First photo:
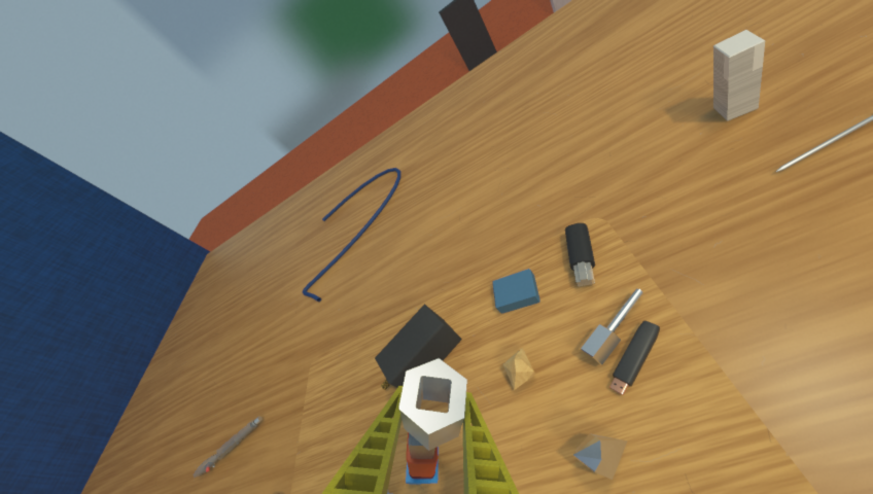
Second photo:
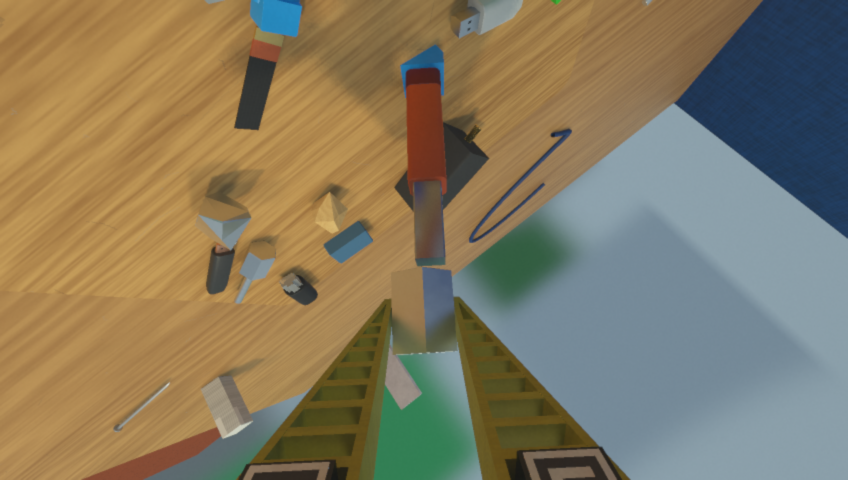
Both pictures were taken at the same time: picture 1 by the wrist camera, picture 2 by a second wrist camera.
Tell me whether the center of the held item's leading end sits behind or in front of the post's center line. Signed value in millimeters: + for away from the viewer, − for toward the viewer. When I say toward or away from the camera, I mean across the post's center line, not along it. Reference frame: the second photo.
5.6
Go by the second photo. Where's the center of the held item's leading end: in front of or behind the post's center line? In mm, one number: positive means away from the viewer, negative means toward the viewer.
5.6
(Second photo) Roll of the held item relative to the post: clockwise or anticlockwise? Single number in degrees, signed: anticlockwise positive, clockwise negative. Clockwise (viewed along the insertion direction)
-6
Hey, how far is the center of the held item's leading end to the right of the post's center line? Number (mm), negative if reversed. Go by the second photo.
-4.6
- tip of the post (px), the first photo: (422, 430)
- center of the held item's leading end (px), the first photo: (433, 415)
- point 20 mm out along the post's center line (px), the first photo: (422, 419)
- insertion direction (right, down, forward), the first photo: [-0.05, 0.65, 0.76]
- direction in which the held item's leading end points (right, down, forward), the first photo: [-0.03, 0.65, 0.76]
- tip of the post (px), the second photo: (430, 261)
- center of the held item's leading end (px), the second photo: (420, 275)
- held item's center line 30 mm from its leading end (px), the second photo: (424, 346)
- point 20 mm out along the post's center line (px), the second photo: (432, 309)
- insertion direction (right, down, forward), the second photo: [-0.04, -0.94, 0.33]
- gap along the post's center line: 4.3 mm
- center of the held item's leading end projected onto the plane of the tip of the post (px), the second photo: (420, 265)
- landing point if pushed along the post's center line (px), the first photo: (433, 418)
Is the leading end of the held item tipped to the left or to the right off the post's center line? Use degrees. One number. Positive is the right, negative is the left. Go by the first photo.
1
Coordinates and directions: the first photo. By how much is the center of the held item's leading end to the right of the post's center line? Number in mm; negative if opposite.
4.9
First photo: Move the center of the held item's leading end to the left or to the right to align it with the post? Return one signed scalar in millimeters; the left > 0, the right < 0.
4.9
